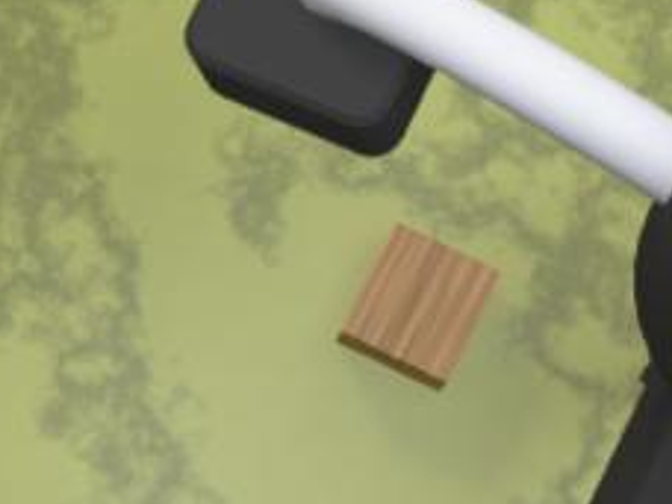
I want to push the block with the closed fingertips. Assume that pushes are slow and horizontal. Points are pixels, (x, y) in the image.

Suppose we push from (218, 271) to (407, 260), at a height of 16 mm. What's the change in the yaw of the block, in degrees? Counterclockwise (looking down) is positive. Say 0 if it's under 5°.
-17
